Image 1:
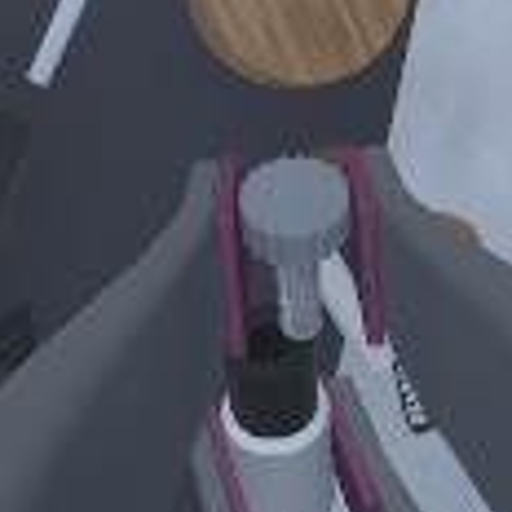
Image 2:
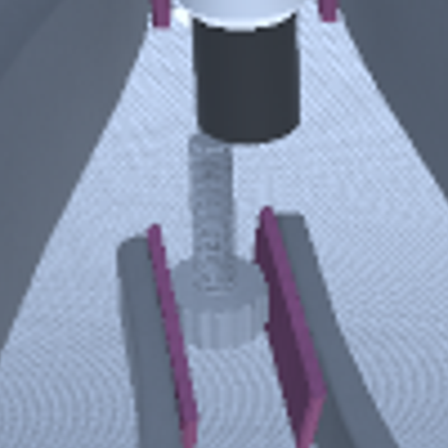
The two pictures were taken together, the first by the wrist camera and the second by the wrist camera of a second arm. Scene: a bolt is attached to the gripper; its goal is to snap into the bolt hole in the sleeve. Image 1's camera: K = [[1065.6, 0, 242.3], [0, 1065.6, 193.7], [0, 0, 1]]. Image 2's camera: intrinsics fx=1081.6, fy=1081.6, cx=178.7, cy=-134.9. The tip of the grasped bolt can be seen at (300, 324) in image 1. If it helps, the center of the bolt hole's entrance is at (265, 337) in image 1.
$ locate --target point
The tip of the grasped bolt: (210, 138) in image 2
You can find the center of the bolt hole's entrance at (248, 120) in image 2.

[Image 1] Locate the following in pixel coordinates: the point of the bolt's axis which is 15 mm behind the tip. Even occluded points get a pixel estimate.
(297, 256)
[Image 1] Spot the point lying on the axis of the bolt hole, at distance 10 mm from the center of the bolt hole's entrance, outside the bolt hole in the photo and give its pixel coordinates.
(259, 293)
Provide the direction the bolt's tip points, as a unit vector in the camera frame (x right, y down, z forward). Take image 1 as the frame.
[0.07, 0.69, 0.72]
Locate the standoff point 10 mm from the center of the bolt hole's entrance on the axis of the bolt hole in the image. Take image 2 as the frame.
(251, 187)
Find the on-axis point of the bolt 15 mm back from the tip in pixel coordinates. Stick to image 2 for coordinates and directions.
(213, 239)
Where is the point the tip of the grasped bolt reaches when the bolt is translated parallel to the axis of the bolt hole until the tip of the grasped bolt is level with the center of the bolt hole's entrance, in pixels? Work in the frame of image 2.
(209, 124)
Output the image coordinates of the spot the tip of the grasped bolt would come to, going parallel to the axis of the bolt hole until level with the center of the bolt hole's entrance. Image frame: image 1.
(301, 332)
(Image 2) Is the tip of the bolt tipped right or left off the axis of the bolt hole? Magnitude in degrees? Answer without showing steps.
1 degree right
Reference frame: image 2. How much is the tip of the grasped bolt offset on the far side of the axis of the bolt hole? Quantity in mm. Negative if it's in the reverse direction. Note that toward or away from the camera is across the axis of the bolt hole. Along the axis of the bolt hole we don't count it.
-0.7
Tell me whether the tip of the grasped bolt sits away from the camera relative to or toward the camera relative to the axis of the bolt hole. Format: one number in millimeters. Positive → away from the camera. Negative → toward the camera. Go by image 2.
-0.7
